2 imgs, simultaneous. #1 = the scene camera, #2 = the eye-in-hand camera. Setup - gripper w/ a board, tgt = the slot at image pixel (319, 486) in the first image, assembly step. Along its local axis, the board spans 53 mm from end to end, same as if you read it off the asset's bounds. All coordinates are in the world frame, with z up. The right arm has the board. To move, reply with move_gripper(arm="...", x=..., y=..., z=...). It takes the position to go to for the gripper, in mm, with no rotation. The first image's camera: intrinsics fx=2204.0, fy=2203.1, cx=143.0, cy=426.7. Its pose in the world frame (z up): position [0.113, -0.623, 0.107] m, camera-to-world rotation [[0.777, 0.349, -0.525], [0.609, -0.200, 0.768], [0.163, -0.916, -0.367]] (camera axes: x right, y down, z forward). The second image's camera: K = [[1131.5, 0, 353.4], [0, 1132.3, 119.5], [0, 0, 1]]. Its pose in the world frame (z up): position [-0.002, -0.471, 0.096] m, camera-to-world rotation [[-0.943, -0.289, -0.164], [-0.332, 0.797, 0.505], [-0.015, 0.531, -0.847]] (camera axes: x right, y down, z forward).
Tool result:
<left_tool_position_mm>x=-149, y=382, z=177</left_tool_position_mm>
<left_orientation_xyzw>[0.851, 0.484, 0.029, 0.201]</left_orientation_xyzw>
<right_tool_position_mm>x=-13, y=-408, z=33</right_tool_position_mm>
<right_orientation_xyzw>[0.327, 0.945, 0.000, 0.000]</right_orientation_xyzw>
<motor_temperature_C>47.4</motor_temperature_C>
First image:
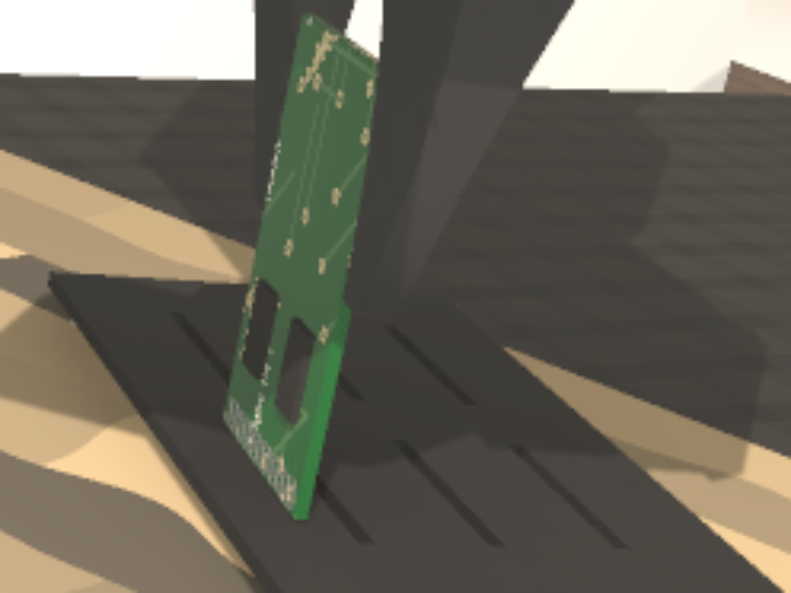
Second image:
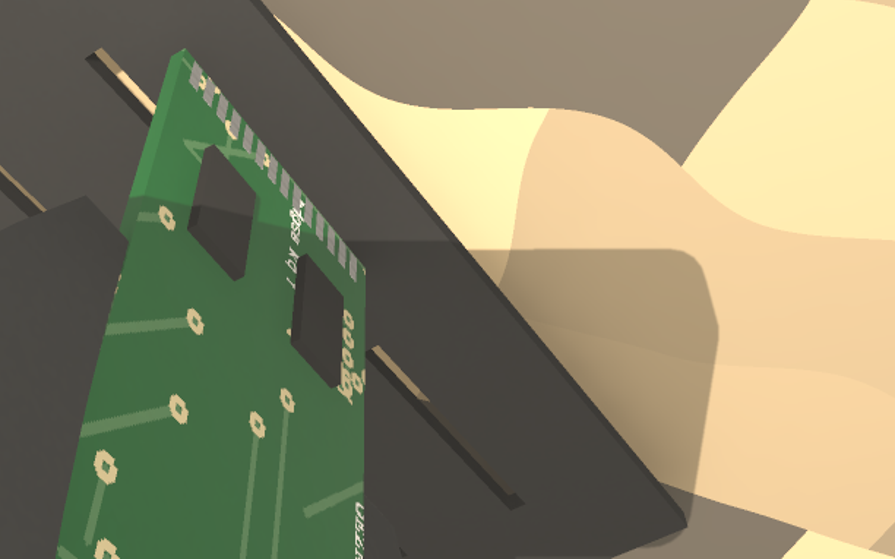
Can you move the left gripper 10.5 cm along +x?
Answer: move_gripper(arm="left", x=-44, y=382, z=177)
